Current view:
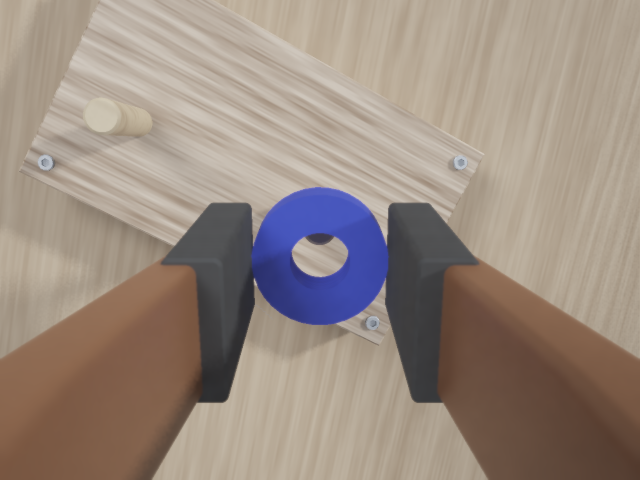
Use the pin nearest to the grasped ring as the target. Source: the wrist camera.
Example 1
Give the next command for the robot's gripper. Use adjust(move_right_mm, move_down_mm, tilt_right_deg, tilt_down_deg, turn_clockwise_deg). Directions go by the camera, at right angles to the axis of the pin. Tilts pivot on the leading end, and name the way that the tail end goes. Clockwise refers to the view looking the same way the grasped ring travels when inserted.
adjust(0.2, -4.2, 6, -6, 0)
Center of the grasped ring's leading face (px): (319, 250)
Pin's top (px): (320, 228)
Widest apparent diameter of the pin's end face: 29 px
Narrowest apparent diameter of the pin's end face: 28 px
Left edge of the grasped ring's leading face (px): (256, 249)
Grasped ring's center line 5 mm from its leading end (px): (319, 257)
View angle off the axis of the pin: 10°
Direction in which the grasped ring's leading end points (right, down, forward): [0.00, -0.27, 0.96]

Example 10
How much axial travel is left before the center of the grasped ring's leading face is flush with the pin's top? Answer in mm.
Hard to tell when looking along the axis: roughly 0 to 7 mm. A look from the side would settle it.
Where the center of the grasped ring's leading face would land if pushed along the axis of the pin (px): (318, 248)
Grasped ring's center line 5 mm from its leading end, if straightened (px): (322, 254)
